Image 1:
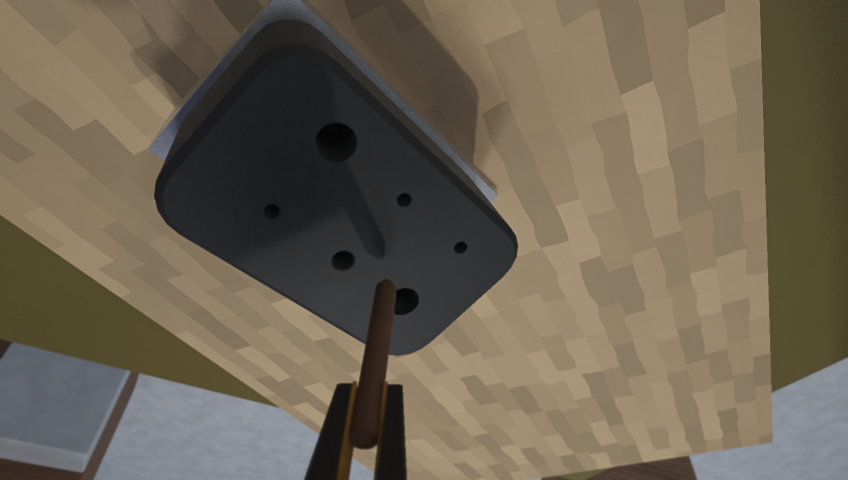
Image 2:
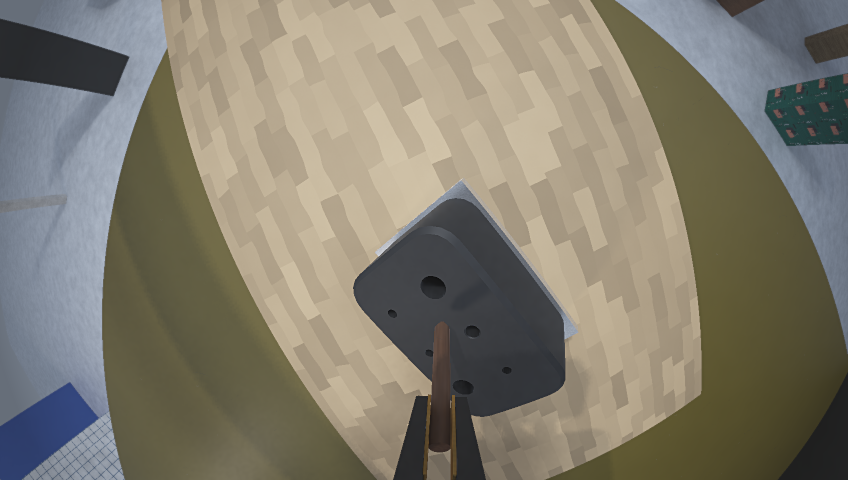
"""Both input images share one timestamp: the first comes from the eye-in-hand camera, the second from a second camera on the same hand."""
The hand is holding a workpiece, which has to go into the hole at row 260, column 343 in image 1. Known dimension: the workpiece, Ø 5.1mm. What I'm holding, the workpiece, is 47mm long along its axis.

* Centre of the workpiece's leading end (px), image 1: (387, 282)
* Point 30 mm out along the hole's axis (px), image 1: (361, 342)
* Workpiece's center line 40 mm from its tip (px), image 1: (367, 409)
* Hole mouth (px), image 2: (472, 332)
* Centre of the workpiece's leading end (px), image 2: (442, 323)
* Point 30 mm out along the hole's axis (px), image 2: (449, 395)
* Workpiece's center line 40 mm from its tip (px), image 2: (440, 425)
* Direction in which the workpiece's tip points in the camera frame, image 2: [0.05, -0.42, 0.91]
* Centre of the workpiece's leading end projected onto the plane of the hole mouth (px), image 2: (445, 315)
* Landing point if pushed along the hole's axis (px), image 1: (383, 271)
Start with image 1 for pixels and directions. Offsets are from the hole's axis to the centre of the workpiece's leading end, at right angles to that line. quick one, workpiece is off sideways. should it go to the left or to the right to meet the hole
to the left
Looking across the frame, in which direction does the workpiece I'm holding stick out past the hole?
To the right.
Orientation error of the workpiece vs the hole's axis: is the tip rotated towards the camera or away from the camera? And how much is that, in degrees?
Away, 4°
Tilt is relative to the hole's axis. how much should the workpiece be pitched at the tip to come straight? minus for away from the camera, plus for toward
+4°
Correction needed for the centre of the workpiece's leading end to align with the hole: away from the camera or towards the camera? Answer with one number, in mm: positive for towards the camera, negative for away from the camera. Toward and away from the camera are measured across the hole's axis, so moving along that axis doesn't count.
+6.6
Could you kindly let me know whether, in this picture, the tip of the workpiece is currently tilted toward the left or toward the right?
The tip is tilted toward the right.
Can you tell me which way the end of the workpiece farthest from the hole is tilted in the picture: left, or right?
Left
